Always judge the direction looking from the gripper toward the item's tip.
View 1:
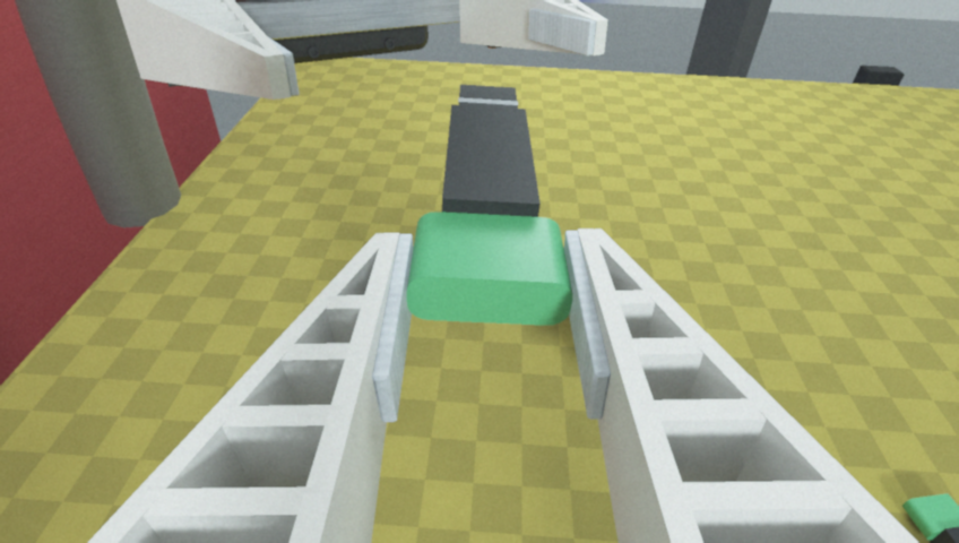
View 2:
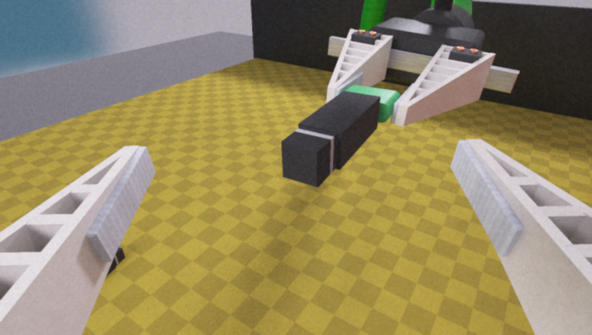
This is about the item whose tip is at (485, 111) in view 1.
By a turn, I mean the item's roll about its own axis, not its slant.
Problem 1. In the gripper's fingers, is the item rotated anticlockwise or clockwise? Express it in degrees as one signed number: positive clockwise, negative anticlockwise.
+5
